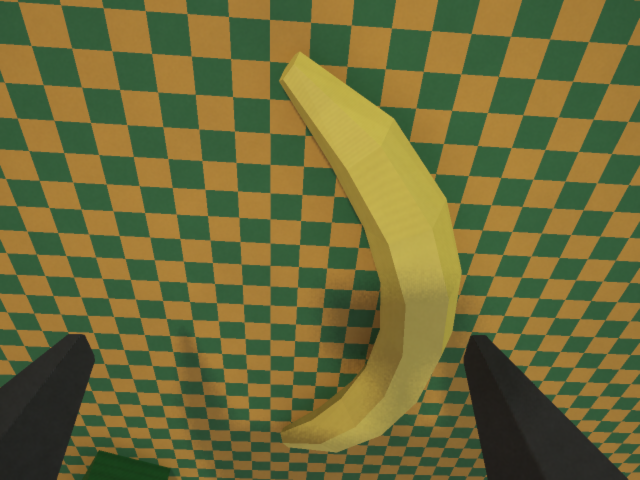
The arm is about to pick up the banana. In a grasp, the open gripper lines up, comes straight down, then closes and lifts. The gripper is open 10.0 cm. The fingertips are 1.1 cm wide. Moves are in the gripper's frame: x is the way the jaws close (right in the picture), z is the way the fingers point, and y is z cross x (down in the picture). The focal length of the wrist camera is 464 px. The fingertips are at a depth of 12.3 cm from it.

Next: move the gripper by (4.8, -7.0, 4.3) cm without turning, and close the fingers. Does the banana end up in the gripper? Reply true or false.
false

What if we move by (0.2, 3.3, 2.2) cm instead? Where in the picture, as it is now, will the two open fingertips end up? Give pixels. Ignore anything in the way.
(149, 357) and (437, 357)
